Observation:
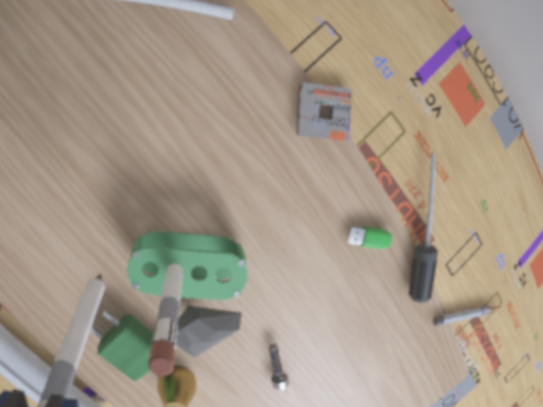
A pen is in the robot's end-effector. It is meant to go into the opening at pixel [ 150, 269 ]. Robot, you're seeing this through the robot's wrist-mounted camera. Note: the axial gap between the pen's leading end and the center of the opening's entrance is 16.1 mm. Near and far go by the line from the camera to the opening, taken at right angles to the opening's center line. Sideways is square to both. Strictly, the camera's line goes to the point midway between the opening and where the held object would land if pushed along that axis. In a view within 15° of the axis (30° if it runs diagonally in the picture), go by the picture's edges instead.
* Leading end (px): (100, 274)
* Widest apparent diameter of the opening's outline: 17 px
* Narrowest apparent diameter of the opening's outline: 15 px
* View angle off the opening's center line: 24°
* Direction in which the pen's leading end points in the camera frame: [-0.03, -0.46, 0.89]
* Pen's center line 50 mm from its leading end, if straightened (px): (76, 314)
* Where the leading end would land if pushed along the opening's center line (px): (106, 264)
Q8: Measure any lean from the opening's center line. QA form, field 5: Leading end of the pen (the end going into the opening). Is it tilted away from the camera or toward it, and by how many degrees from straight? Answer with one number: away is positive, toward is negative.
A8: -7°
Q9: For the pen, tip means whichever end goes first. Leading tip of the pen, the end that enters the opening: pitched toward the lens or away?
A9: Toward the lens
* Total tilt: 8°
